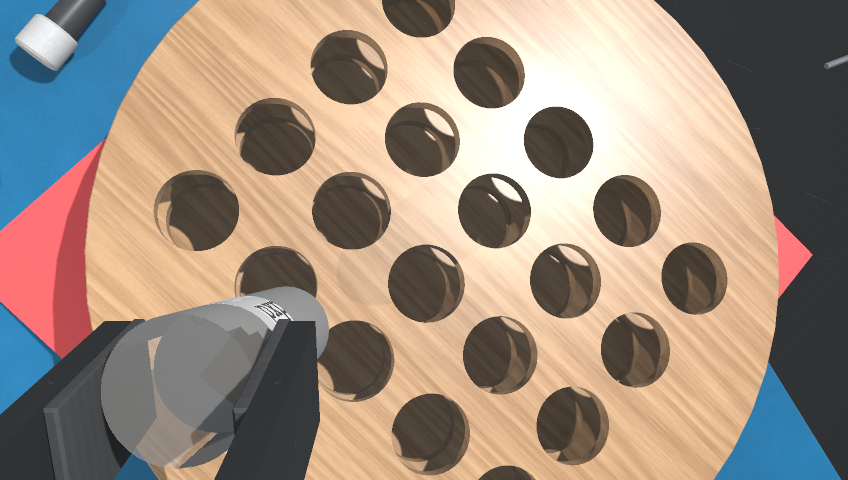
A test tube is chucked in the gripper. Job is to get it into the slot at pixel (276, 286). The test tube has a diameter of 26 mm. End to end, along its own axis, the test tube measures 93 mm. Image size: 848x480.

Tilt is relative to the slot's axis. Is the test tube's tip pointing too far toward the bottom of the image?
No
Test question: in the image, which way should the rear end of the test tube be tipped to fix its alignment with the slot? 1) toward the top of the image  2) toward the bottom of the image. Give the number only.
1
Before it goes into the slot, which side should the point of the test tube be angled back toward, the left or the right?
It should be angled back toward the left.
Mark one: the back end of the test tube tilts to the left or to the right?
left
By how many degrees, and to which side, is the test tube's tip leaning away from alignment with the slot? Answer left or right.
11 degrees, right
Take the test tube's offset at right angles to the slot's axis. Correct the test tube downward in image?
No
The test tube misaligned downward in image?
Yes
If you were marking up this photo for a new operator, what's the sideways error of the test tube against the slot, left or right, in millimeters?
Right, 3.6 mm
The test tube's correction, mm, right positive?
-3.6 mm
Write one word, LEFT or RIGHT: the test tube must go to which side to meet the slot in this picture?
LEFT
